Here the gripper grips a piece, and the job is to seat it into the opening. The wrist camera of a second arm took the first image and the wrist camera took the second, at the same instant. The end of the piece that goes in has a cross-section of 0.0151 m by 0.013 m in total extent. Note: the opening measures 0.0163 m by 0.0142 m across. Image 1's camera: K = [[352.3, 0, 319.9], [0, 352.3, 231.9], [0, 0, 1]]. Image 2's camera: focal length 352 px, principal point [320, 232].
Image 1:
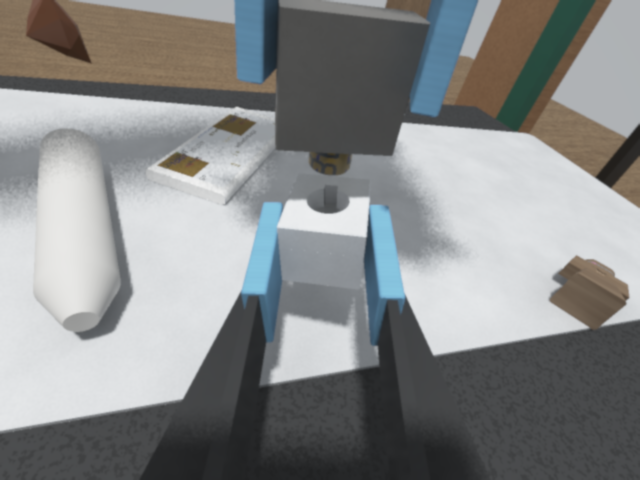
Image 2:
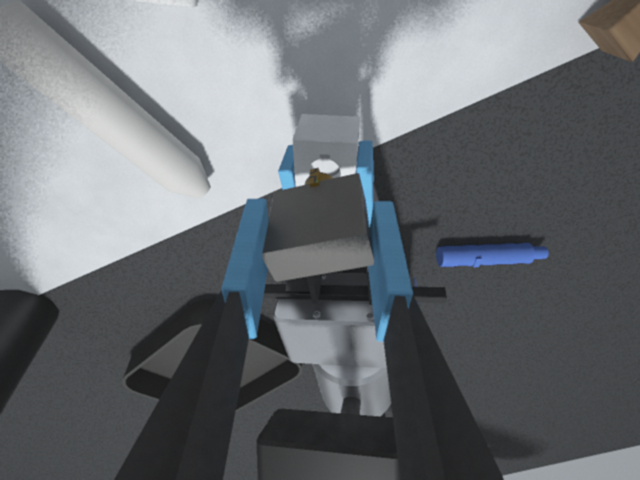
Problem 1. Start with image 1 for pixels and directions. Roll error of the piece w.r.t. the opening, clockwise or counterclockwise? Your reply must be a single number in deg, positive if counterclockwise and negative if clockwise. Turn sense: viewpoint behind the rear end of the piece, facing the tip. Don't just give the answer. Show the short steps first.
Across its tip, its midline runs from [309, 163] to [348, 165]
Matched to the opening, that would run from [309, 161] to [348, 168]
So it's rolled about 15° counterclockwise
So: +15
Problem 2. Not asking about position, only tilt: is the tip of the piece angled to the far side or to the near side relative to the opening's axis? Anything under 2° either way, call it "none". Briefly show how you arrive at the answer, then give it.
If it were straight, the piece would be seen about 60° from end-on
It's seen about 60° from end-on
Its rear end leans 60 - 60 = 0°
So: none
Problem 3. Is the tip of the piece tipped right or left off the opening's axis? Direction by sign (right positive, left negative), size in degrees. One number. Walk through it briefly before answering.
Tip at [329, 164]
30 mm back along its center line: [345, 61]
If it were straight, that would be at [332, 60]
The difference has a component of 12.9 px right
At about 3.96 px/mm, that's 12.9 / 3.96 = 3.3 mm
Its rear end leans asin(3.3 / 30) = 6° that way, so its tip points left
So: -6
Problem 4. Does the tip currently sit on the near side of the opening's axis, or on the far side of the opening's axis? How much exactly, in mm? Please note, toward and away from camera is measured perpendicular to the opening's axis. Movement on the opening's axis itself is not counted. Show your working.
Image 1: tip at [329, 164], opening at [328, 200]
Image 2: tip at [320, 185], opening at [324, 173]
Let g be the gap along the axis, d the offset away from image 1's camera, and s the offset to the right in image 1
s ≈ 0.0 mm
In image 1 it looks 11.1 mm out along the axis: 0.81 g + 0.59 d = 11.1
In image 2 it looks 5.0 mm out along the axis: 0.55 g - 0.8 d - 0.24 s = 5.0
Solving: g = 12.2 mm, d = 2.1 mm
So: Far side, 2.1 mm
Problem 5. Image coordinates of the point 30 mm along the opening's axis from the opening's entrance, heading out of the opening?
[330, 110]
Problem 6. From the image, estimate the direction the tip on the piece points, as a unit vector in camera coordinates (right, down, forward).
[-0.12, 0.74, 0.66]
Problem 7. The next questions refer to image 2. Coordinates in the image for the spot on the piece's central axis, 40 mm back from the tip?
[318, 256]
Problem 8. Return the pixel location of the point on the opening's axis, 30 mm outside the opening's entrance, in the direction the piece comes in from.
[315, 217]
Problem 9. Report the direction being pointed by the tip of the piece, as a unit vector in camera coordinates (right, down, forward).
[0.02, -0.67, 0.74]
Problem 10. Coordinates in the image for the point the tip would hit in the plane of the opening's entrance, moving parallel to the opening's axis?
[324, 168]
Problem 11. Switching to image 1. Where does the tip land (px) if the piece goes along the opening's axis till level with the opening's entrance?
[328, 196]
